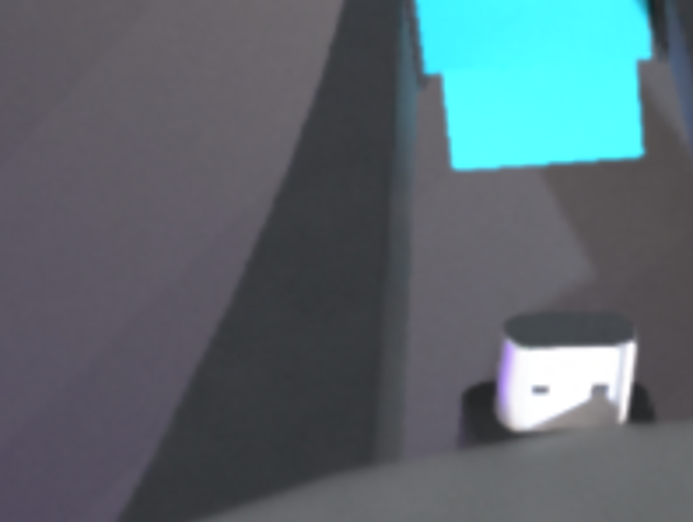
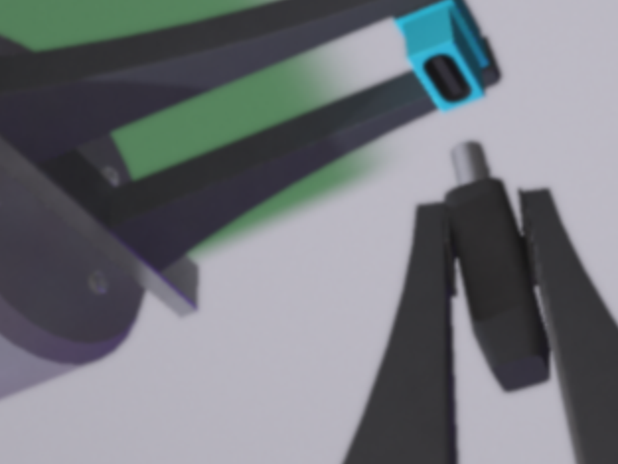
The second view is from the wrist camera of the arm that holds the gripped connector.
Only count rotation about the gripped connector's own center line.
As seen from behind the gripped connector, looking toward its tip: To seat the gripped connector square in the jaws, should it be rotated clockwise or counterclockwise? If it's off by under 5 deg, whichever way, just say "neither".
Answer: clockwise
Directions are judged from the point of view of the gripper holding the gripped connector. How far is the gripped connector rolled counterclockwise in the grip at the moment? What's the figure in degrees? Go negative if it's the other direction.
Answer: +7
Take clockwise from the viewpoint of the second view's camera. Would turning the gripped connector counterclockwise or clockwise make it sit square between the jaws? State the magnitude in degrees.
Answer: 7 deg clockwise
